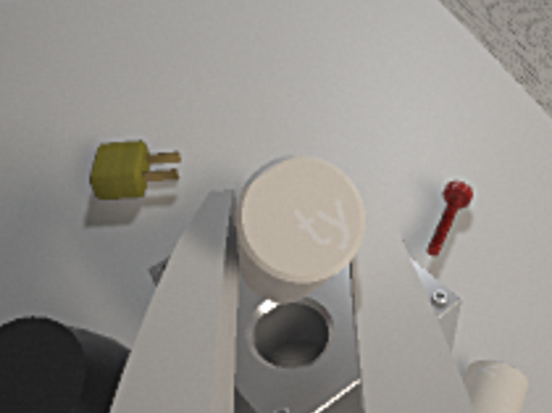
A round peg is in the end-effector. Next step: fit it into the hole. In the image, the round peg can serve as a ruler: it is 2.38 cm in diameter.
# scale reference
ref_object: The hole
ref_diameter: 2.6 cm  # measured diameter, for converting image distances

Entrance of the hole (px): (290, 331)
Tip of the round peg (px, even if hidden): (281, 261)
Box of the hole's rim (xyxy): [251, 299, 328, 365]
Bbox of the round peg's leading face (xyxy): [242, 224, 319, 299]
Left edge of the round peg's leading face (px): (243, 268)
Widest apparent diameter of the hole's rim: 77 px
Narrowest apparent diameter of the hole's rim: 65 px
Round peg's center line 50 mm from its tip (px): (295, 230)
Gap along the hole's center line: 41.6 mm
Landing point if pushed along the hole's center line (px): (296, 335)

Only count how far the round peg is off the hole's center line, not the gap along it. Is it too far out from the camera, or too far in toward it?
Too far in toward the camera, 2.2 mm.

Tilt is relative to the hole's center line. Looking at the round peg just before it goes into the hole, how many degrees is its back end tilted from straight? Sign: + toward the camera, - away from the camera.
+31°

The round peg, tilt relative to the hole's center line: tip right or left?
Left
